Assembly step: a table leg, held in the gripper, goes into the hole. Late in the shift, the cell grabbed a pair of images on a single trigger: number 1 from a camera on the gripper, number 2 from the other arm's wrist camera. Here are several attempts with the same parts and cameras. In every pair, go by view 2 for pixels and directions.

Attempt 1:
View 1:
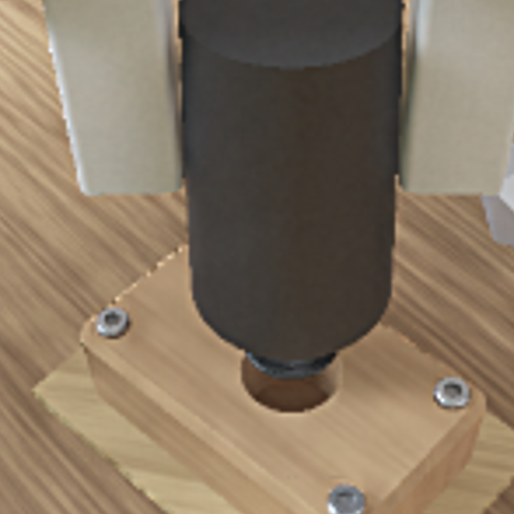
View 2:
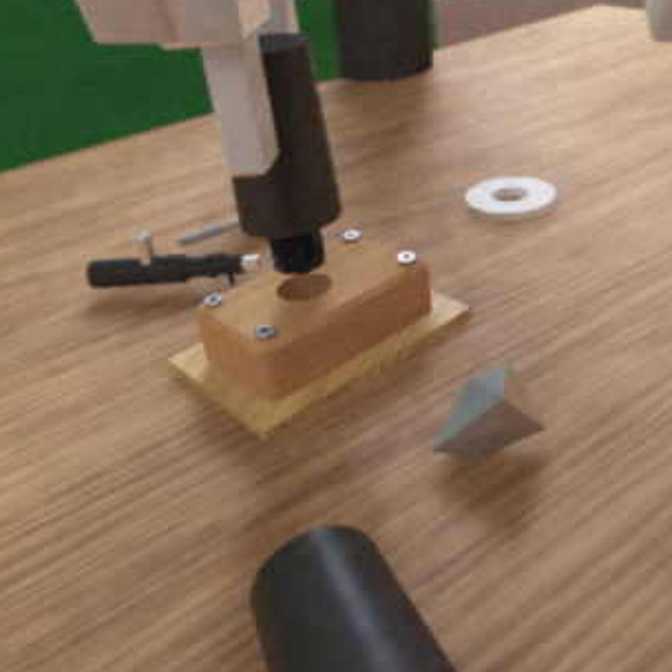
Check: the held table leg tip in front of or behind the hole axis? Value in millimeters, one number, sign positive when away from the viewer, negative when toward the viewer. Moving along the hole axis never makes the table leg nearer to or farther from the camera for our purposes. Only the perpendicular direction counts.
0
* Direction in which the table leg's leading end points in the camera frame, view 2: [0.10, 0.89, 0.45]

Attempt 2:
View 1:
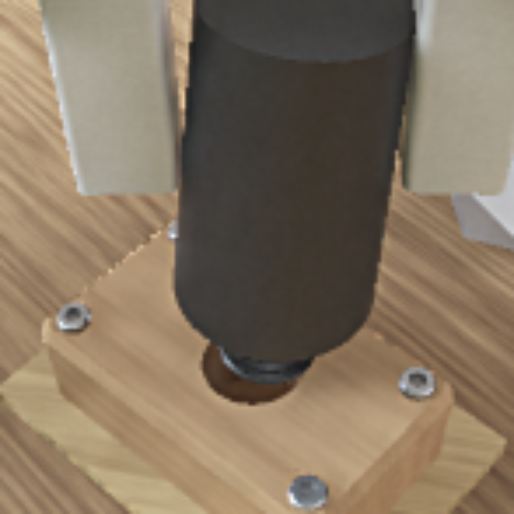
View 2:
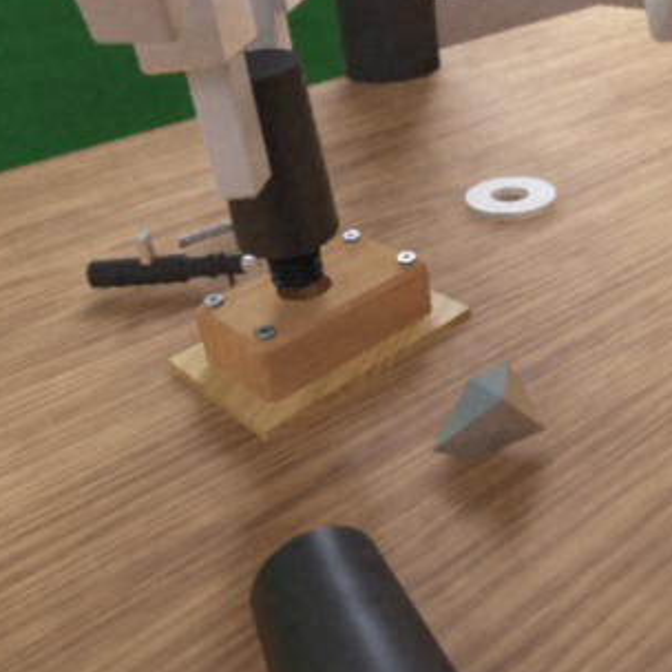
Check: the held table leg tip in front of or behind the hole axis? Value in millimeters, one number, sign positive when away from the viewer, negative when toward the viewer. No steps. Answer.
-2
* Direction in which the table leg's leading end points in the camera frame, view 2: [0.11, 0.84, 0.52]

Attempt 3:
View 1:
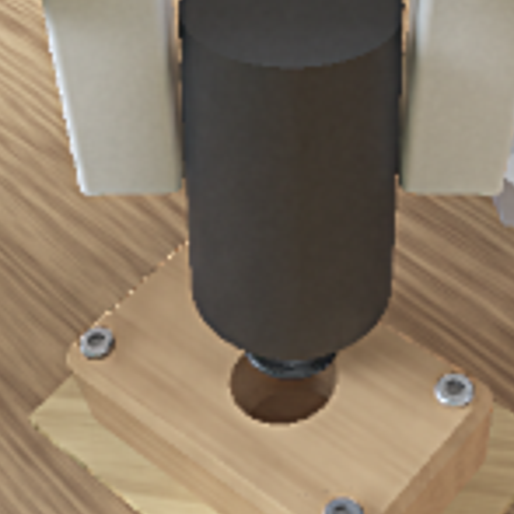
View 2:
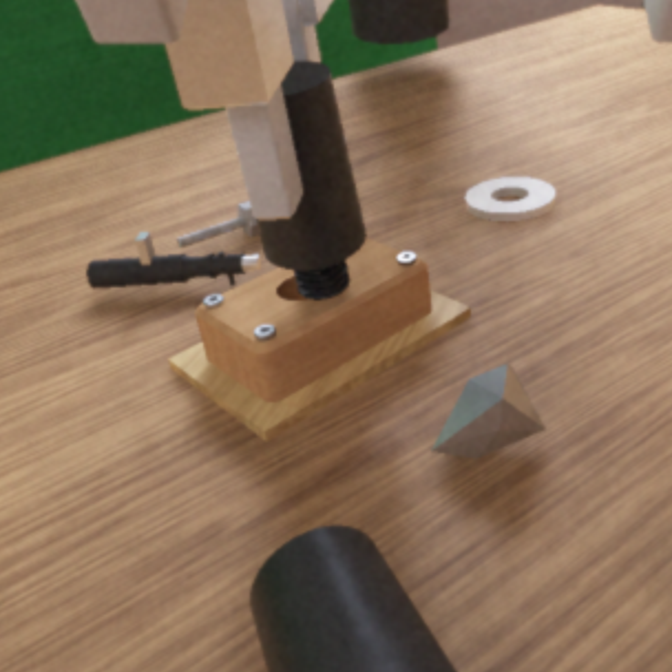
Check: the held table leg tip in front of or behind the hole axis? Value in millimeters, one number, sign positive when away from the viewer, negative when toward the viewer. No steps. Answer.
-3
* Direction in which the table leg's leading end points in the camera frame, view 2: [0.11, 0.84, 0.54]

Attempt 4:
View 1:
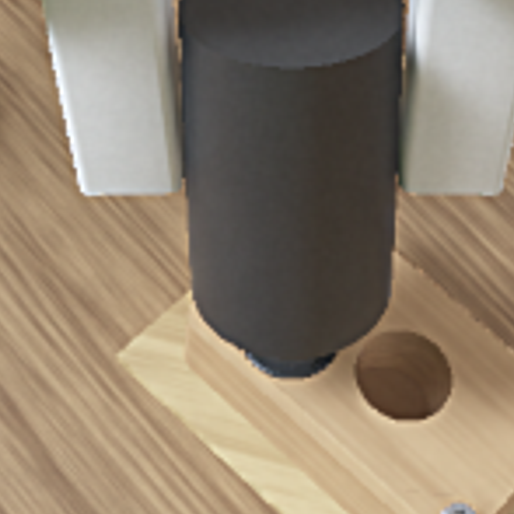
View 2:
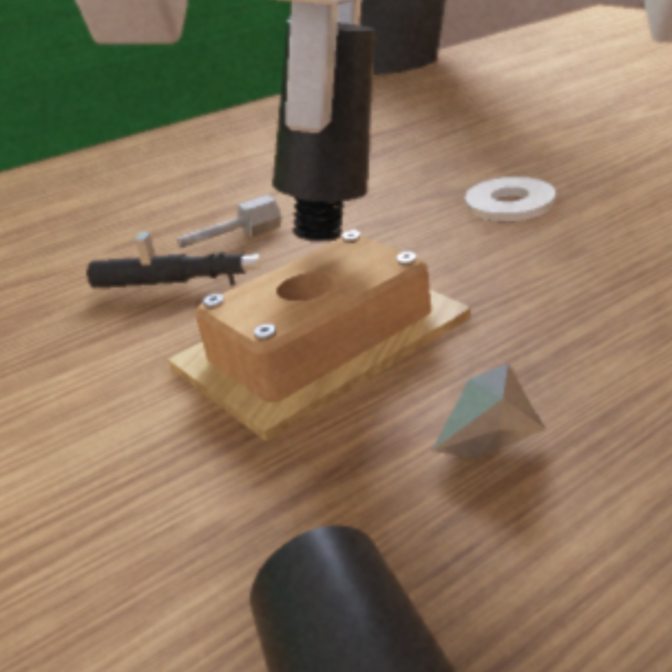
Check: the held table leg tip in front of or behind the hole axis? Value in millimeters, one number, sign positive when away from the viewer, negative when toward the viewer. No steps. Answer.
19
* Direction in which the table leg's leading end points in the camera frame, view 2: [-0.11, 0.93, 0.34]

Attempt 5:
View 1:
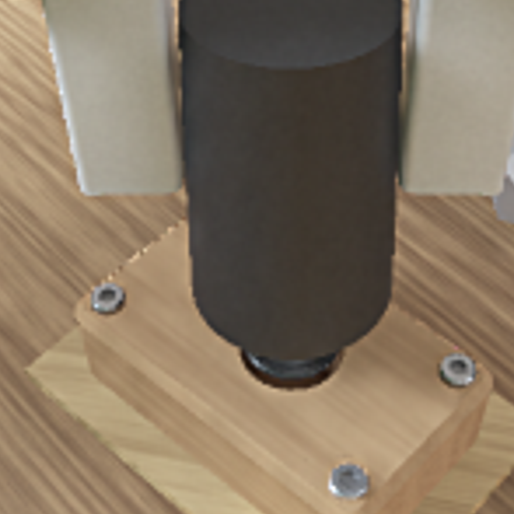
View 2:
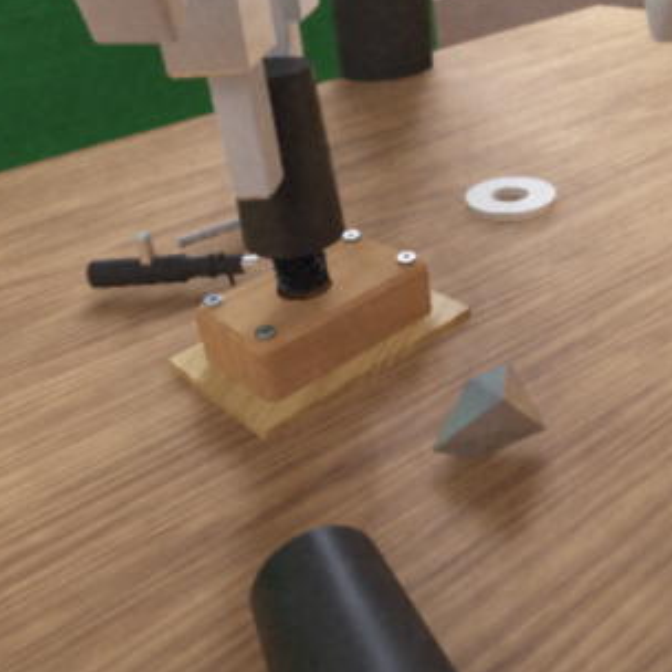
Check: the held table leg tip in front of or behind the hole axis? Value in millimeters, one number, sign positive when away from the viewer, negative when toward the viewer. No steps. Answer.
0
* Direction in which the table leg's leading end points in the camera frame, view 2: [0.10, 0.89, 0.45]

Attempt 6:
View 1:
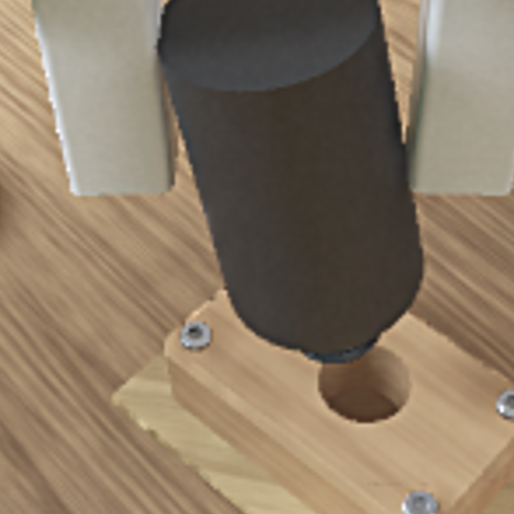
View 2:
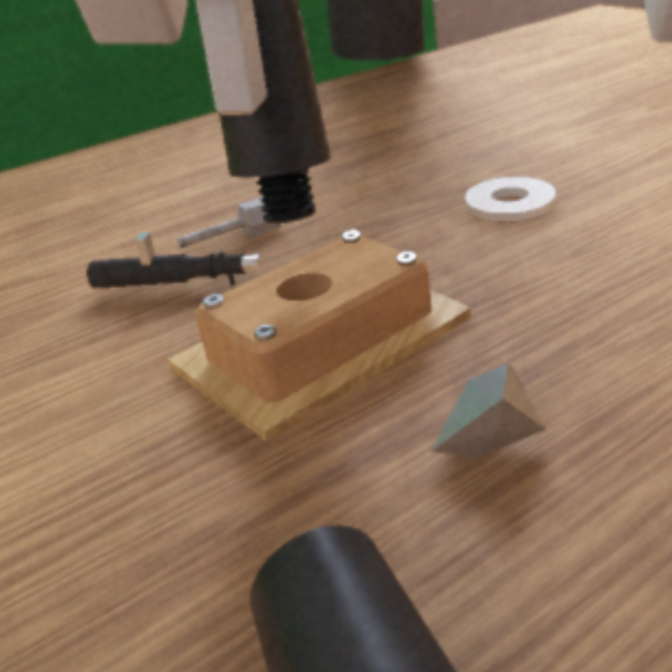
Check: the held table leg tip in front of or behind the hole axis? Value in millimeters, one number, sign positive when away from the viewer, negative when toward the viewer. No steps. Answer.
6
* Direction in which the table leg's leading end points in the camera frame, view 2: [0.13, 0.95, 0.30]
